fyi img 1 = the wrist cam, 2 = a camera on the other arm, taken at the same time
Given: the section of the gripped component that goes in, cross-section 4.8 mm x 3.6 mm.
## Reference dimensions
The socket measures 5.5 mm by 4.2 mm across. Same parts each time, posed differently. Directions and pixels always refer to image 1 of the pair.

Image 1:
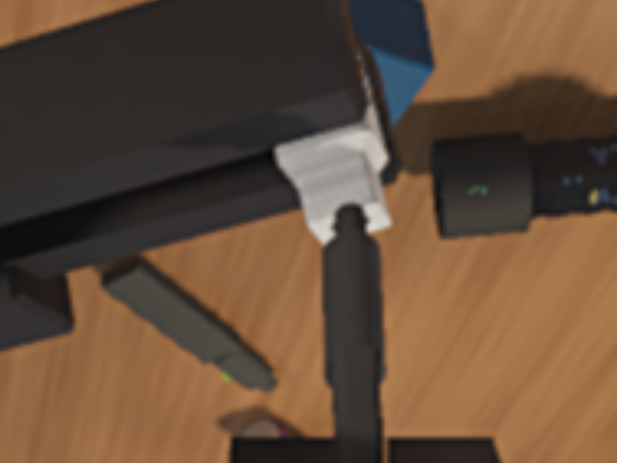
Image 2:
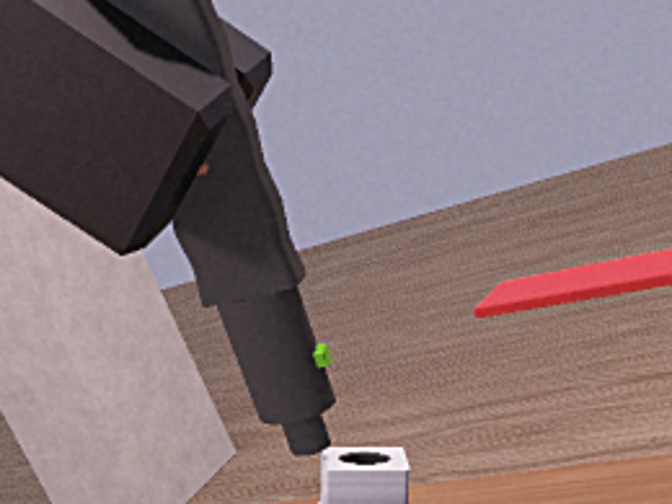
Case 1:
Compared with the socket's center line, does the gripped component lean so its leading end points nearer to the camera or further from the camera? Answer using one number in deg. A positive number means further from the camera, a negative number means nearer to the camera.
17

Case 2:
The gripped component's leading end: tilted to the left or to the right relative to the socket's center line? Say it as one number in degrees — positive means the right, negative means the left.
10

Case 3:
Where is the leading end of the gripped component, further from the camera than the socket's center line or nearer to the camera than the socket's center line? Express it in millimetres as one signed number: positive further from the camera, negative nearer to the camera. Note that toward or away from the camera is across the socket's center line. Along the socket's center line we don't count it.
-6.0

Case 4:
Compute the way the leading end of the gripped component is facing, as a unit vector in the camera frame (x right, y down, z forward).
[-0.01, -0.87, 0.49]

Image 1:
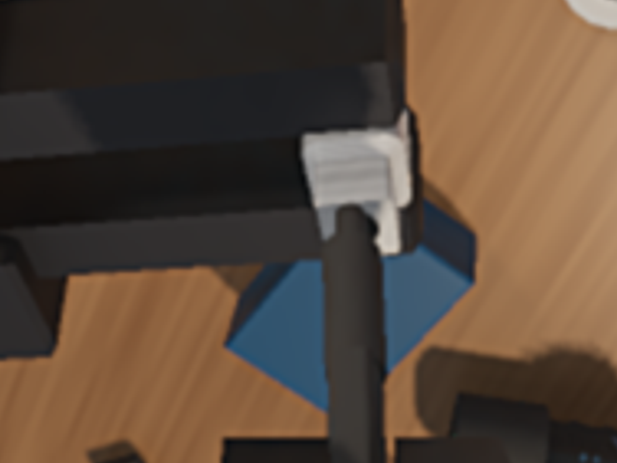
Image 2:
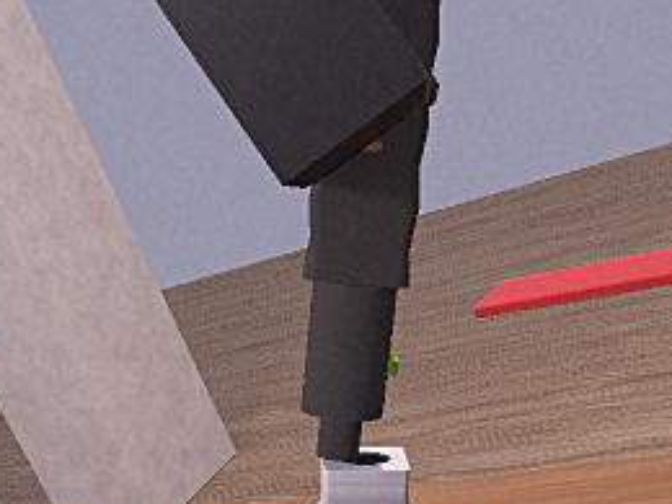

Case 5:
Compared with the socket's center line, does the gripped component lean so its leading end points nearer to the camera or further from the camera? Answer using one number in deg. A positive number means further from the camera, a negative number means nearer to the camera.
-5

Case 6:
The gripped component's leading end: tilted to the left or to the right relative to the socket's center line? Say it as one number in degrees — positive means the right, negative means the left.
-1

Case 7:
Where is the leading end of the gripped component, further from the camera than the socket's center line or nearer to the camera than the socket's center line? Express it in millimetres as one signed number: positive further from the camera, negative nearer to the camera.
-3.0

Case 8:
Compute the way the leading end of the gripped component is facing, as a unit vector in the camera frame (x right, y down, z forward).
[-0.01, -0.87, 0.49]

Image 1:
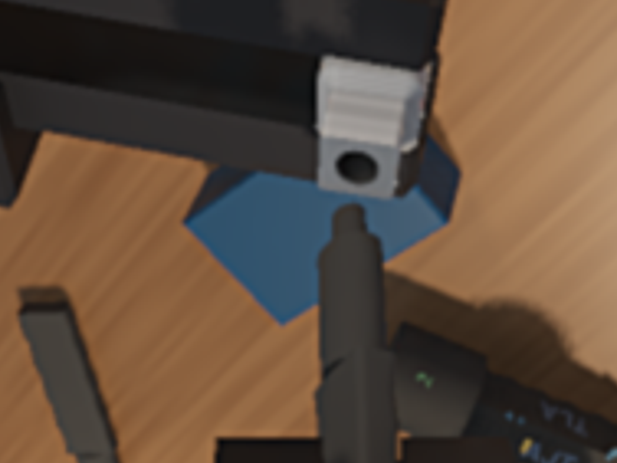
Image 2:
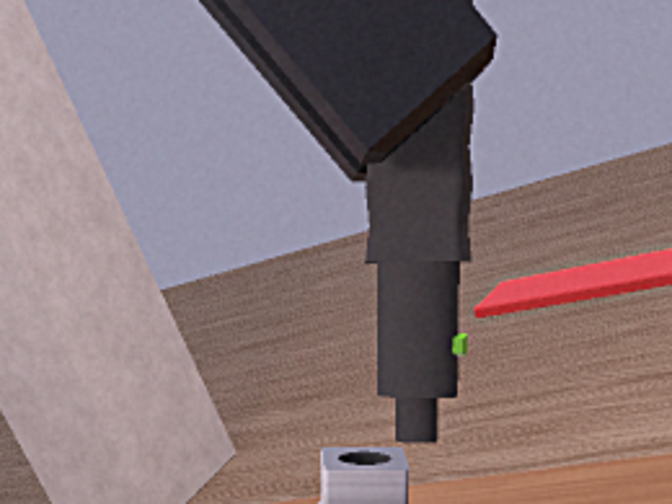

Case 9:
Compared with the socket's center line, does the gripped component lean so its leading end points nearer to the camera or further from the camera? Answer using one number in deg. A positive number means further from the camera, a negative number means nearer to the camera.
1

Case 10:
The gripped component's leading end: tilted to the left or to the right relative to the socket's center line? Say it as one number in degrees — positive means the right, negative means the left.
-11

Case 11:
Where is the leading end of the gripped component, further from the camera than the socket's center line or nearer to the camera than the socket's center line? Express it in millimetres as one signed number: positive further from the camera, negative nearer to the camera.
5.7

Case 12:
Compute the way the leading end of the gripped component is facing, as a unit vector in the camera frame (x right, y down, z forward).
[-0.01, -0.87, 0.49]

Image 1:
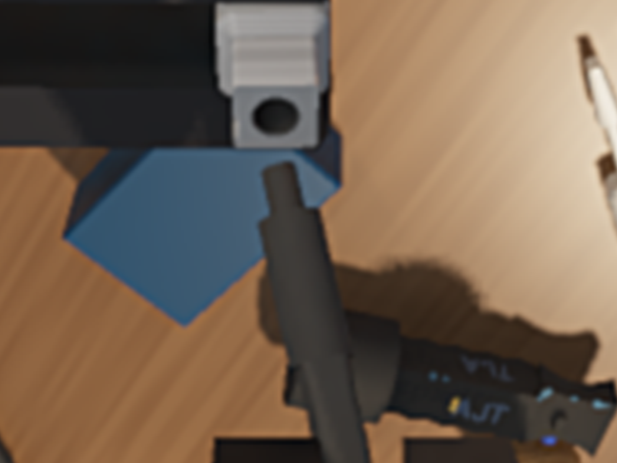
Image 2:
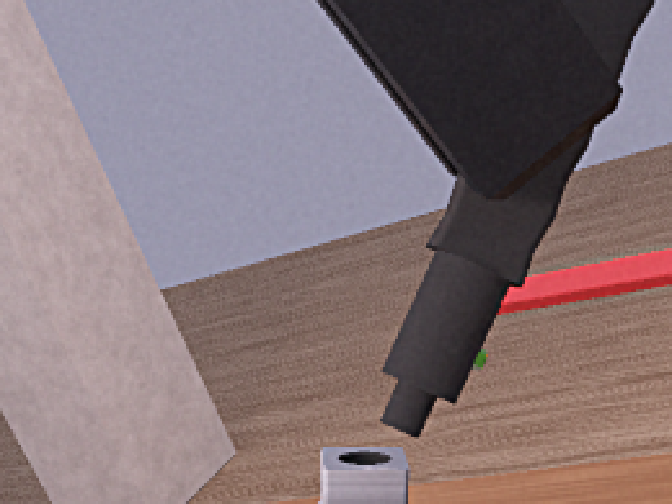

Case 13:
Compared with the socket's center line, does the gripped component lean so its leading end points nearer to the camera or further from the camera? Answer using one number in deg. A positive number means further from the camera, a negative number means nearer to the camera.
-25

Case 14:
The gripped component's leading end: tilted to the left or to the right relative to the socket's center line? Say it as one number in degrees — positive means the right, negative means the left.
-11

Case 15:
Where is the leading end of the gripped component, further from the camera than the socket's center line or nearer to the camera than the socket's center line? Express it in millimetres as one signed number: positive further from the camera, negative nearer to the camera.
3.8

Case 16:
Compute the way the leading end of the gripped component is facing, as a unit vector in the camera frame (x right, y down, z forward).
[-0.21, -0.97, 0.09]
